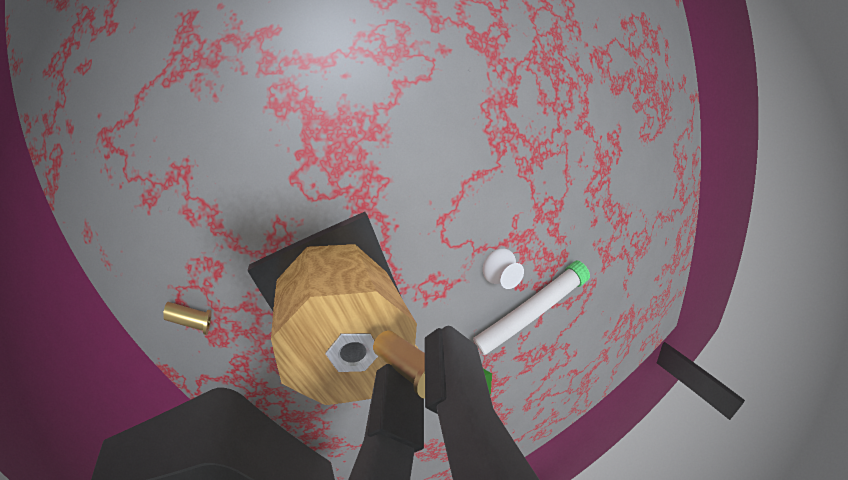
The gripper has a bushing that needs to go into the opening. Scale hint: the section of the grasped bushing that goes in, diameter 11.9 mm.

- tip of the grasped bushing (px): (385, 343)
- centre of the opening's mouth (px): (353, 354)
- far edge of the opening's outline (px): (357, 363)
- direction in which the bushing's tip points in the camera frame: [-0.66, -0.20, 0.72]
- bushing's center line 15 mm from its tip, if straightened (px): (395, 367)
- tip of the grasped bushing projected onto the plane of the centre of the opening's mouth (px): (378, 328)
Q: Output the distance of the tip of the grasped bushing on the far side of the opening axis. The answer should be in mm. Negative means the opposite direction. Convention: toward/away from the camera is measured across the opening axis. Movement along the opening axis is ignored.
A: -10
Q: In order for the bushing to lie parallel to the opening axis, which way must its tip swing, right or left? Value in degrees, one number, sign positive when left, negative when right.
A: -21
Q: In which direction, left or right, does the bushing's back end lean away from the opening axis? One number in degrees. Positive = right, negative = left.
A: 21
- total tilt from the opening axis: 21°
